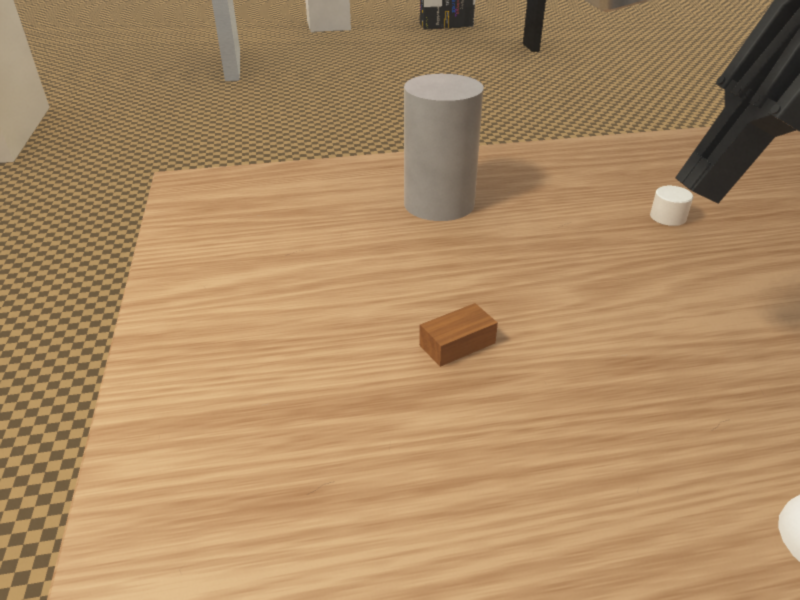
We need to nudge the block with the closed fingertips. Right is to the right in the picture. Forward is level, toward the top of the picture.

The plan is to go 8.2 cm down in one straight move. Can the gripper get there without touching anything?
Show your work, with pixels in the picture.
Path of the gripper's tip: (696, 190) to (662, 303)
Height above the table: 11.8 cm to 3.6 cm
Nothing is in the way.
Answer: Yes
